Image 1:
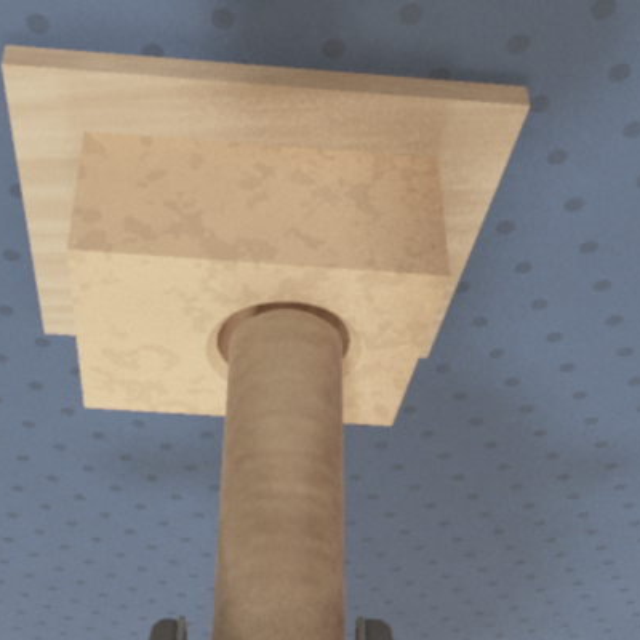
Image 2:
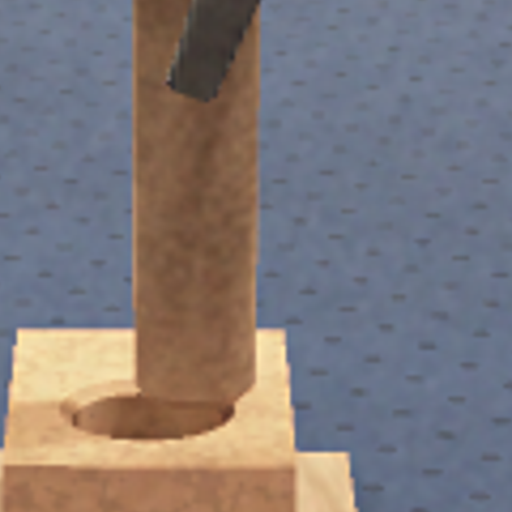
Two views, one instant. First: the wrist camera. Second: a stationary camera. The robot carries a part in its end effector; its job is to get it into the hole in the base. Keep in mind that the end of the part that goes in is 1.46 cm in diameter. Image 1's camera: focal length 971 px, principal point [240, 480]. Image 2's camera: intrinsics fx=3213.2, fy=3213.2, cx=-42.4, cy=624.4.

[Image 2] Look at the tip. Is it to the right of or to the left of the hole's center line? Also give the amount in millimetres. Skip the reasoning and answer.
5.7 mm right

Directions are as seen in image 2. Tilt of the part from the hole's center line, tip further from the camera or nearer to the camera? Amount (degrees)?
1° nearer

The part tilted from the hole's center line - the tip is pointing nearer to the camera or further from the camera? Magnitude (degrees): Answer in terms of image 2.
1° nearer
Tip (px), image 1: [286, 336]
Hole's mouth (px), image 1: [283, 351]
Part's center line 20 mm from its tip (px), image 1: [282, 469]
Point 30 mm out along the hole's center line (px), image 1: [283, 551]
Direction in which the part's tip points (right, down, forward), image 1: [0.04, -0.87, 0.48]
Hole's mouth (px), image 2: [147, 408]
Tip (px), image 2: [194, 394]
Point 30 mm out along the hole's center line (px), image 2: [148, 168]
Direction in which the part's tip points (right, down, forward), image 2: [0.02, 0.92, 0.40]
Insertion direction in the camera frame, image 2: [0.02, 0.91, 0.42]
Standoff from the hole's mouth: 1.7 mm
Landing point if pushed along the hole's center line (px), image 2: [194, 408]
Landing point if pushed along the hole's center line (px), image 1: [286, 325]

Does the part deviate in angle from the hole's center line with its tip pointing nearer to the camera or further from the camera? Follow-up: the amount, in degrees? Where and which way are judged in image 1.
0°
